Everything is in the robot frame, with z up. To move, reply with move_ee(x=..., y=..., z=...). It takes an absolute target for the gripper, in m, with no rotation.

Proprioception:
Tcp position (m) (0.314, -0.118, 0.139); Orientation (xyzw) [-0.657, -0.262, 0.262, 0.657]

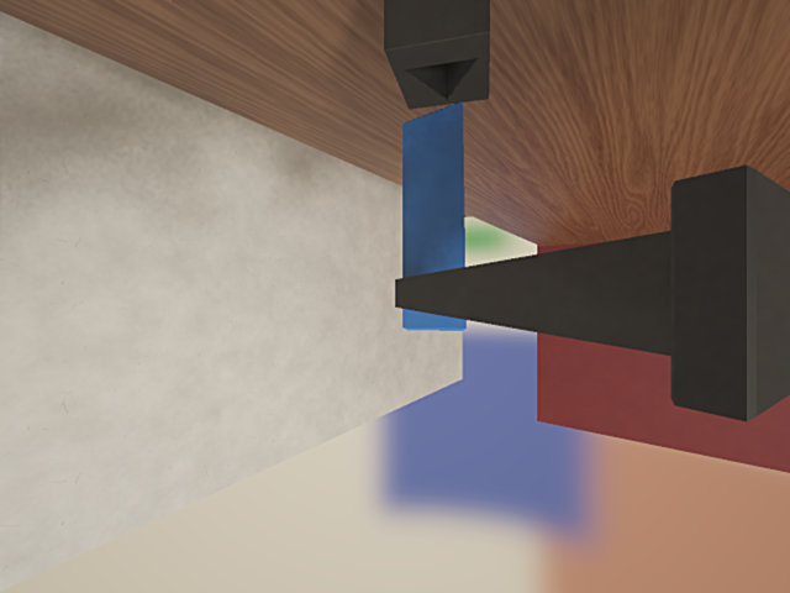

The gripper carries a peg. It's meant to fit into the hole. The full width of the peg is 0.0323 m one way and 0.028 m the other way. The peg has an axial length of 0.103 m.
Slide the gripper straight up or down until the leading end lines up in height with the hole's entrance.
move_ee(x=0.314, y=-0.118, z=0.120)
